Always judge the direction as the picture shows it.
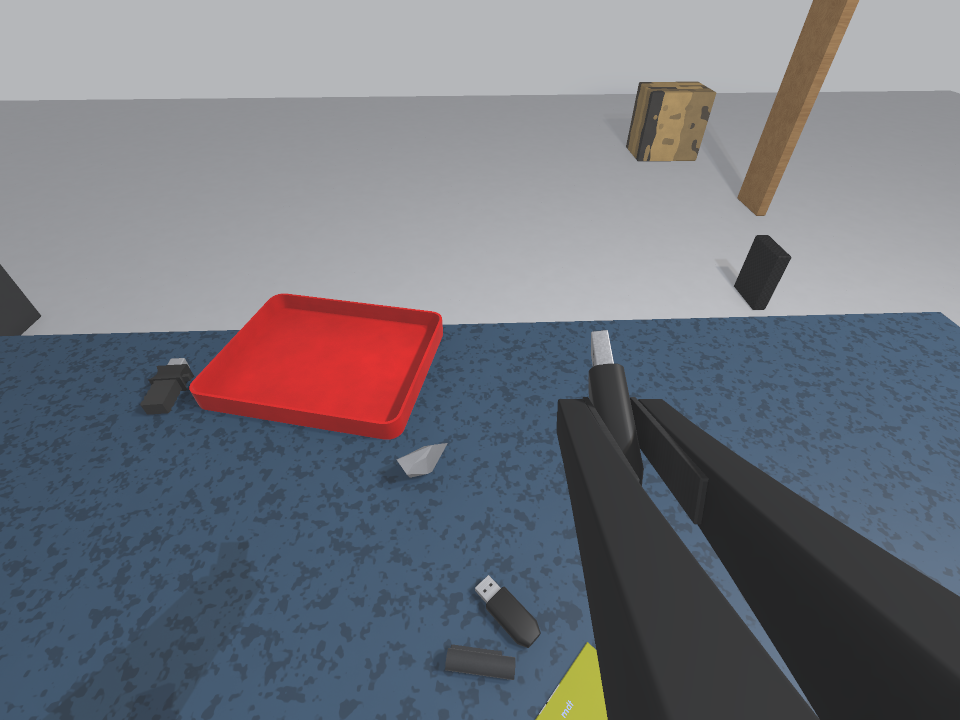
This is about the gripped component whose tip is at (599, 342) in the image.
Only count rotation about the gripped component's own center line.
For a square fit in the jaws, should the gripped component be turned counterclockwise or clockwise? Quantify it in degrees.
11 degrees clockwise
